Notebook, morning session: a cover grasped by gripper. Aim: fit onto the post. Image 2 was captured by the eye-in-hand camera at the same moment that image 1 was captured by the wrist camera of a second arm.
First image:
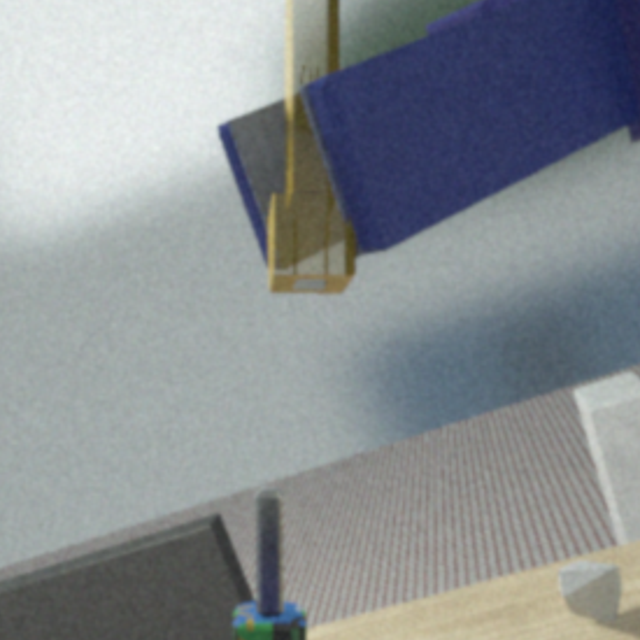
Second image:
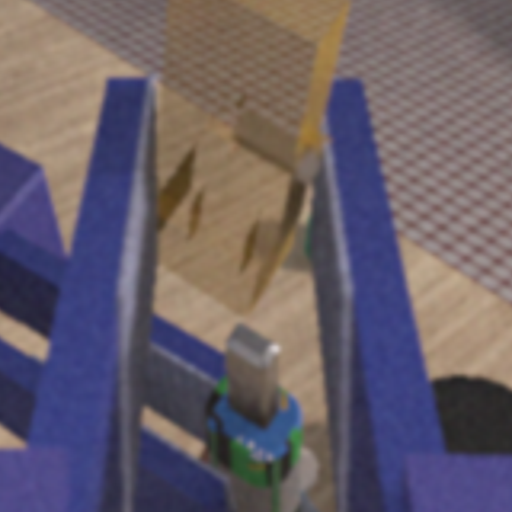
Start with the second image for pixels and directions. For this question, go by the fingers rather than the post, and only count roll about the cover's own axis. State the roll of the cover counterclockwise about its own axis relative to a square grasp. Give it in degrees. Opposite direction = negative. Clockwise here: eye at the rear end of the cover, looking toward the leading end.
-30.8
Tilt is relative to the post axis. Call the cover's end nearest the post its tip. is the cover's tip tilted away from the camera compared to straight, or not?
yes
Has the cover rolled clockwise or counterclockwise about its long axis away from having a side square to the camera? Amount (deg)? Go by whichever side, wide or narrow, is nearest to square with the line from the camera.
clockwise, 23.3°
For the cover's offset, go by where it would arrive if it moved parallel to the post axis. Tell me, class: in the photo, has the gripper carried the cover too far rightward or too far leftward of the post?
It has carried it too far leftward.
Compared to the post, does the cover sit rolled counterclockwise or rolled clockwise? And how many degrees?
counterclockwise, 2.4°
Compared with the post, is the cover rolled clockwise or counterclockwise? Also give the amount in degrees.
counterclockwise, 2.4°
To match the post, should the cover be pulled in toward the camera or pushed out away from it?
Pushed out
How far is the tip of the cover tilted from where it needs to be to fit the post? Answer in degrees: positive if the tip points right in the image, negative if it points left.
-5.9°
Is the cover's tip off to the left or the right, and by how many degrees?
The left, 5.9°
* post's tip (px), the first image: x=269, y=487
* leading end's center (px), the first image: x=310, y=284
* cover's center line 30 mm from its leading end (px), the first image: x=310, y=48
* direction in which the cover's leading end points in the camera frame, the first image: [0.00, 1.00, 0.03]
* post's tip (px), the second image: x=251, y=341
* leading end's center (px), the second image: x=219, y=250
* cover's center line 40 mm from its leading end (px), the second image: x=254, y=15
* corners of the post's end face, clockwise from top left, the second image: x=240, y=325, x=272, y=344, x=262, y=358, x=231, y=338
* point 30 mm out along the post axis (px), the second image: x=247, y=194
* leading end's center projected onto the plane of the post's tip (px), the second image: x=226, y=377
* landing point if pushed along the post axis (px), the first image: x=310, y=487
